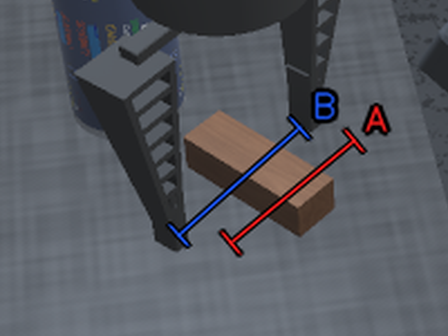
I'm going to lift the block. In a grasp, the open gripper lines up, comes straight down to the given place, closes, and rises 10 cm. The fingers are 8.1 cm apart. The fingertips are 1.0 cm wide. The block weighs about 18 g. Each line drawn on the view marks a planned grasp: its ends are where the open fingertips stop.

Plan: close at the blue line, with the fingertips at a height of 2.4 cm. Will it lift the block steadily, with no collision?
No.
